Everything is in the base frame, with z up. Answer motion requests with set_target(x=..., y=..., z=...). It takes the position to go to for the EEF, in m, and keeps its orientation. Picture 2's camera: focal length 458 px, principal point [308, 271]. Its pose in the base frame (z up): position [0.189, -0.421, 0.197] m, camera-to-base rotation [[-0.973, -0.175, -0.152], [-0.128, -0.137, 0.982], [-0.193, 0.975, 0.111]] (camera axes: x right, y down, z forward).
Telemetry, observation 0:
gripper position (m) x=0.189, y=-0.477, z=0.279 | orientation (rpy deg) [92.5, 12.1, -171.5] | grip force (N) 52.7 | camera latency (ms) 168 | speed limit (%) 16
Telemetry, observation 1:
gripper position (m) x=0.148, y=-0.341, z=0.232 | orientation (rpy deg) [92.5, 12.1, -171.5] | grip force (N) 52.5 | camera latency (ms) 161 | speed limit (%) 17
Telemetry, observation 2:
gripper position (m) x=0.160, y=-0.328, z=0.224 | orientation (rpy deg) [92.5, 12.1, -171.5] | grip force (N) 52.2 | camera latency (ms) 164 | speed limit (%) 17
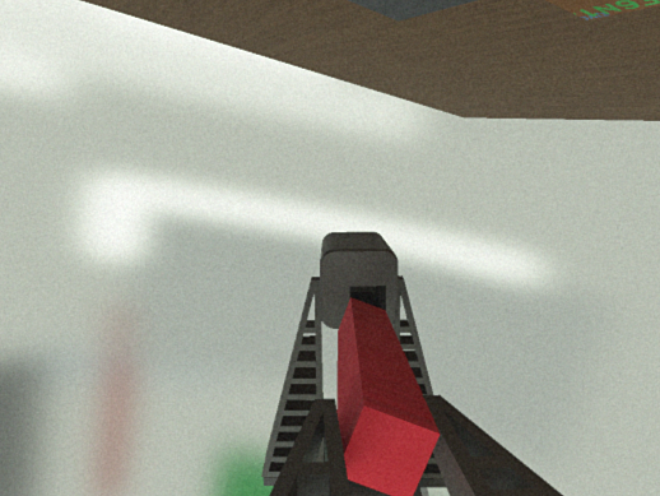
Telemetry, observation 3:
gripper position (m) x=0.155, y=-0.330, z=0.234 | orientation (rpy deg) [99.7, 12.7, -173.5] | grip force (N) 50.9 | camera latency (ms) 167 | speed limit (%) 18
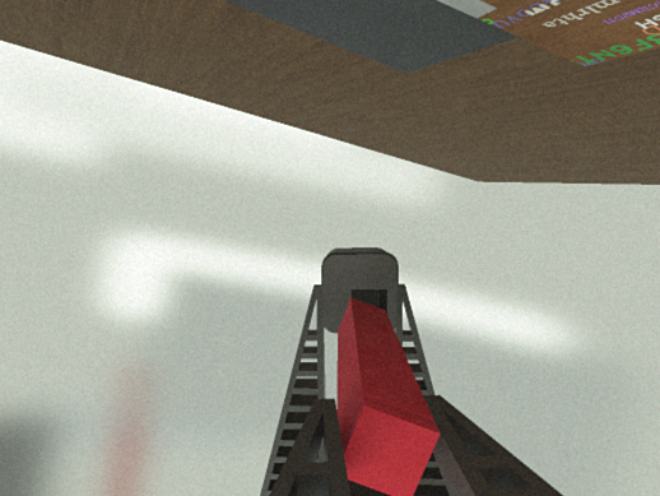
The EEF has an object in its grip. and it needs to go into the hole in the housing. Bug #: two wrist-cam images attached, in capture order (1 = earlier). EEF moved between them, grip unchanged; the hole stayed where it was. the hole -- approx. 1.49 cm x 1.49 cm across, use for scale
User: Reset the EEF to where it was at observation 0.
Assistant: set_target(x=0.189, y=-0.477, z=0.279)
